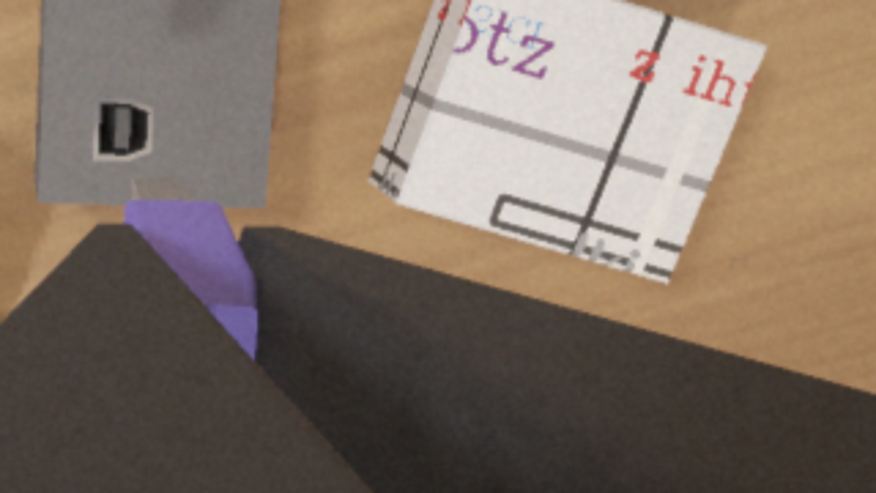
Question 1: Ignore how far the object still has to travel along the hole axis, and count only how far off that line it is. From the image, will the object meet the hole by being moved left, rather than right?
Yes
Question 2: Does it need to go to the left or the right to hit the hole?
left
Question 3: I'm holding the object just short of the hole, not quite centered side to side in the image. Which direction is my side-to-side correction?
Leftward.
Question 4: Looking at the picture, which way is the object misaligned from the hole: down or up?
Down
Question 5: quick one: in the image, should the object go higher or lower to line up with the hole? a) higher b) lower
a
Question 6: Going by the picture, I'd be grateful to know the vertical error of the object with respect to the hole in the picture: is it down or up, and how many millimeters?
Down, 4.0 mm
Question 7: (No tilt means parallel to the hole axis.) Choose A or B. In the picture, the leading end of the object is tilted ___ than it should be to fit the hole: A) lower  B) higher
B
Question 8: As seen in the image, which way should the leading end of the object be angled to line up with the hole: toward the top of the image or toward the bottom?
bottom
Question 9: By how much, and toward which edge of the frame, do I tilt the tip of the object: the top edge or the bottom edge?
6° toward the bottom edge
